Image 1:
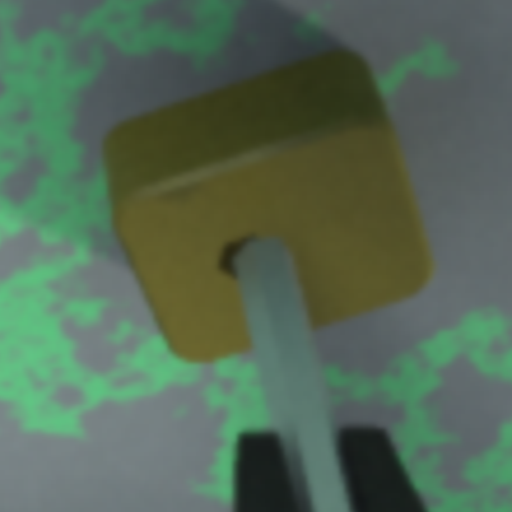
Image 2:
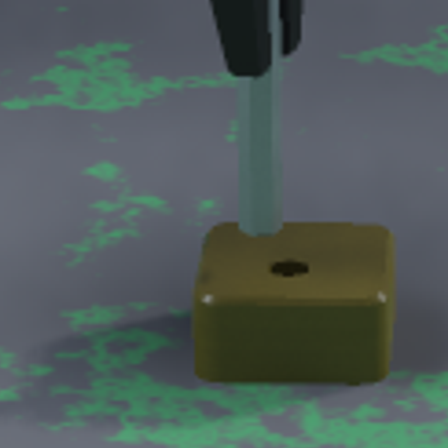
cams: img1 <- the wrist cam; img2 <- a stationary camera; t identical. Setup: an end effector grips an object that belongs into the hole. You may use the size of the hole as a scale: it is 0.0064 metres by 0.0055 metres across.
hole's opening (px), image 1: (245, 258)
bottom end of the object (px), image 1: (262, 255)
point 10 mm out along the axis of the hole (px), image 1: (261, 324)
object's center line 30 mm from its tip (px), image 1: (316, 482)
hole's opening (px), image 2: (288, 268)
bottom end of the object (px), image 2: (261, 231)
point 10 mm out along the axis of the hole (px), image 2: (287, 200)
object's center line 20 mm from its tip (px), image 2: (258, 93)
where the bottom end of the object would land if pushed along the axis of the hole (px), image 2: (261, 262)
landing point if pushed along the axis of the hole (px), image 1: (254, 225)
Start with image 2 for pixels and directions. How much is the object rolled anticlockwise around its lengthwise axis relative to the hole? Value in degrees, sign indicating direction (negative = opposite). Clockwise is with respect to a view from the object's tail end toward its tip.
-21
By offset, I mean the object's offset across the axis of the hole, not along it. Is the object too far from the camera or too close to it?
Too far from the camera, by 2.3 mm.
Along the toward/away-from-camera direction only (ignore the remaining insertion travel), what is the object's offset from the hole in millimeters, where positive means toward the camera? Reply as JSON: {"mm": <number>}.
{"mm": -2.3}
